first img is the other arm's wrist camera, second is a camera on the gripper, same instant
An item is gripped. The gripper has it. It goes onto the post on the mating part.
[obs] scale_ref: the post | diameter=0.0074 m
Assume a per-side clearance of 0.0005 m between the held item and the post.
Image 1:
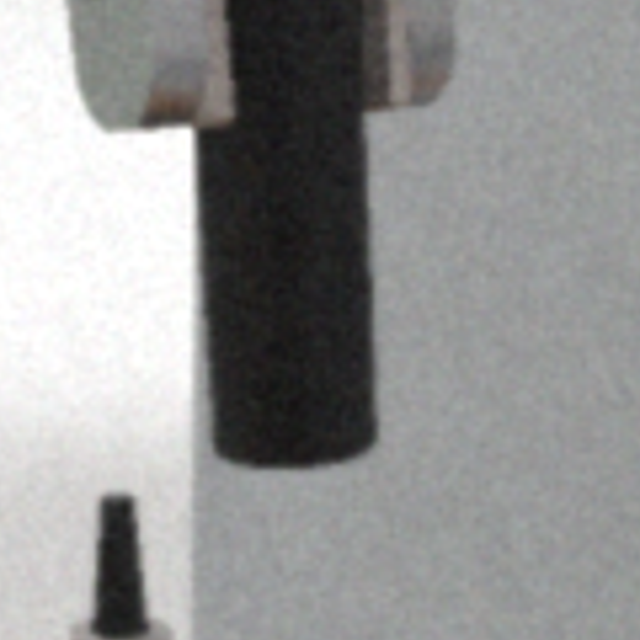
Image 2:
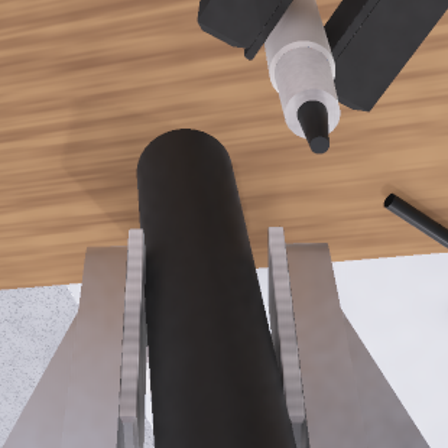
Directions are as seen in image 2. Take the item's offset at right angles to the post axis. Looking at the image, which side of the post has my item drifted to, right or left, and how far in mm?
Left, 15.7 mm
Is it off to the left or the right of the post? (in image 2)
left
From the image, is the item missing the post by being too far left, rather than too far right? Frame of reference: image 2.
Yes
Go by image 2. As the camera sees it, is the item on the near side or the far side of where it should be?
the far side
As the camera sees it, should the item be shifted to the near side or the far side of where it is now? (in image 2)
the near side
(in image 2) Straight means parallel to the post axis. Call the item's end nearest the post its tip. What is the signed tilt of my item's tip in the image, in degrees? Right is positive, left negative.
-4°
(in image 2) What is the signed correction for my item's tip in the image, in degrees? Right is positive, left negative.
4°
